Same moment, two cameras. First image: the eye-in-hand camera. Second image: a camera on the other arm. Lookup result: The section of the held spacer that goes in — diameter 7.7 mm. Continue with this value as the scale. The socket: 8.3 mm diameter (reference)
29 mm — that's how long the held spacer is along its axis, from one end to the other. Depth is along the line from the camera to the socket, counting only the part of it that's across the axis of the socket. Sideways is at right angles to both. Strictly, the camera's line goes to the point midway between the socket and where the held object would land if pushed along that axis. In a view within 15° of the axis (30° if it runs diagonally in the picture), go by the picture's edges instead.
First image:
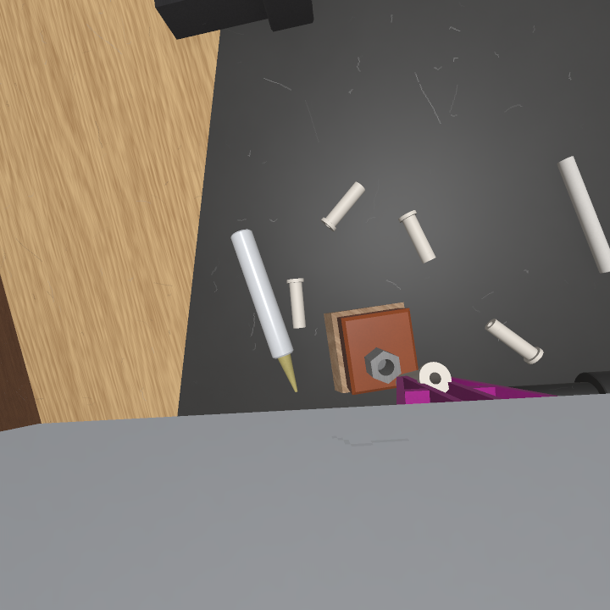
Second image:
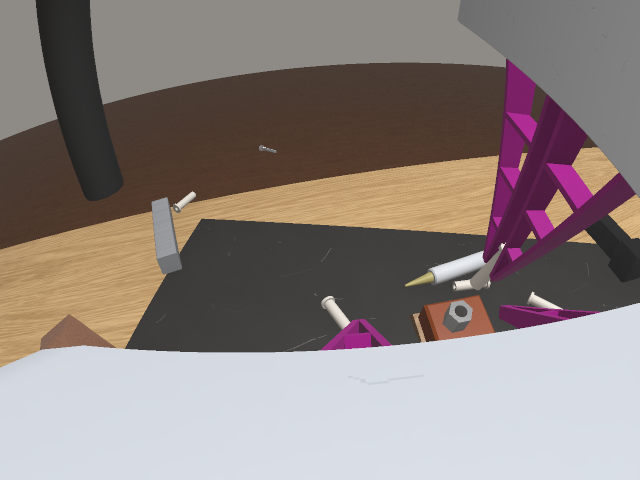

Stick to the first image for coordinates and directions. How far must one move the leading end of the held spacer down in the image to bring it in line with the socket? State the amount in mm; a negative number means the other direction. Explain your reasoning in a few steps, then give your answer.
Leading end at (405, 383), socket at (385, 367)
Gap along the axis ≈ 28.1 mm
Pushed straight in, it lands at (384, 369)
Its miss has a component of 2.1 px down in the image
Scale that way ≈ 2.03 px/mm
Offset = 2.1 / 2.03 = 1.0 mm
=> -1.0
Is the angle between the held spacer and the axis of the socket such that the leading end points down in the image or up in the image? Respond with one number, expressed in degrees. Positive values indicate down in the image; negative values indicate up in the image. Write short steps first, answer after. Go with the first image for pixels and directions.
Leading end at (405, 383)
20 mm back along its center line: (424, 380)
If it were straight, that would be at (425, 397)
The difference has a component of 16.8 px up in the image
At about 2.91 px/mm, that's 16.8 / 2.91 = 5.8 mm
Its back end leans asin(5.8 / 20) = 17° that way, so its leading end points down in the image
=> 17
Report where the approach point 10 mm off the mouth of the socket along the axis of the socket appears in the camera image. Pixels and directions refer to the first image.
(392, 371)
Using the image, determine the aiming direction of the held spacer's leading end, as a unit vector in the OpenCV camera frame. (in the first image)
[-0.03, 0.29, 0.96]
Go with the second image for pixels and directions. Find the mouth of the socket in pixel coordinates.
(461, 311)
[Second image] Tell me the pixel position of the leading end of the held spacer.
(475, 284)
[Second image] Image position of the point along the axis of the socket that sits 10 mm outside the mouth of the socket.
(466, 302)
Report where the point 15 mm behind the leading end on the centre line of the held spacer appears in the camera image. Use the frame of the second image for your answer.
(492, 267)
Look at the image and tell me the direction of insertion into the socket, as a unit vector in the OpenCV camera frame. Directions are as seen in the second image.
[0.00, 0.65, 0.76]
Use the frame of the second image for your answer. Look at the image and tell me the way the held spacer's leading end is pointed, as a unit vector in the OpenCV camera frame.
[-0.29, 0.63, 0.72]
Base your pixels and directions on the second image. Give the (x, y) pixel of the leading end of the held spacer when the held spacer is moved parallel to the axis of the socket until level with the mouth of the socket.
(459, 310)
